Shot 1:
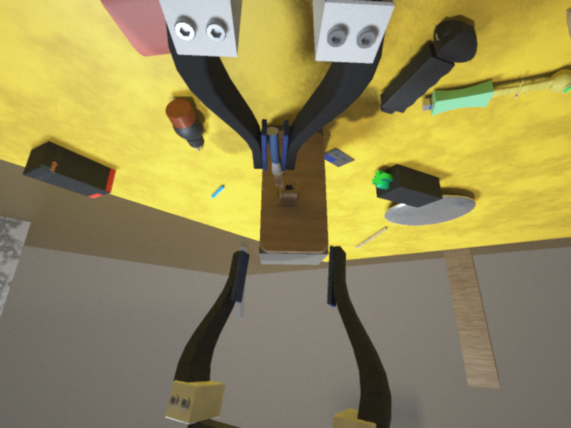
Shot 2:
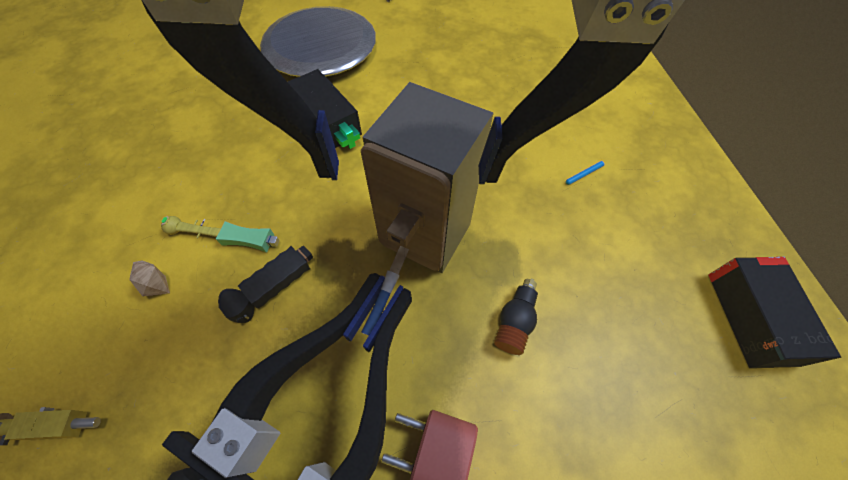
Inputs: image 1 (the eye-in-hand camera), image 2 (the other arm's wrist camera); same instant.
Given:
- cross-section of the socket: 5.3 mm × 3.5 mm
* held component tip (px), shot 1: [279, 185]
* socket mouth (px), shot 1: [289, 187]
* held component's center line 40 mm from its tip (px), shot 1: [272, 137]
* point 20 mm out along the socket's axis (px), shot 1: [291, 172]
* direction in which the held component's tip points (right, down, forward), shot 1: [0.07, 0.50, 0.86]
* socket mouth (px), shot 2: [395, 239]
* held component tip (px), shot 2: [404, 248]
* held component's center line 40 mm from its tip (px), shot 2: [371, 325]
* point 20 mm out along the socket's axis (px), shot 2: [374, 271]
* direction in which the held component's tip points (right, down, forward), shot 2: [0.37, -0.89, 0.29]
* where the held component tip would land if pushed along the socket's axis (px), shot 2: [406, 244]
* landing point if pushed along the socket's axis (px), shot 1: [279, 186]
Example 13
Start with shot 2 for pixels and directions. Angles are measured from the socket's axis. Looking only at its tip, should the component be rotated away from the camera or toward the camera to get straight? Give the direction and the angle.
Away from the camera, 8°
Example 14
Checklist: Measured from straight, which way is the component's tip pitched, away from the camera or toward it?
The tip is pitched 8° toward the camera.
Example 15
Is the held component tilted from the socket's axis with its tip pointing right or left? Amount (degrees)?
left, 10°
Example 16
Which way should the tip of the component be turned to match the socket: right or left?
Right
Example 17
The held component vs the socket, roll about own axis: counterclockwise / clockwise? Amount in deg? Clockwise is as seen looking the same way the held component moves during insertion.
Hard to tell from this view: somewhere between 36° clockwise and 1° clockwise. A closer look or another angle would help.
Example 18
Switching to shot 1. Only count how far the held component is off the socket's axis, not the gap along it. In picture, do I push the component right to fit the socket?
Yes
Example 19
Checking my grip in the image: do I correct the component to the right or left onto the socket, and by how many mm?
Right, 6.0 mm
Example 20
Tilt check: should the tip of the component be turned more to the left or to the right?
left
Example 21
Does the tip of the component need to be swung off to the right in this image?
No.
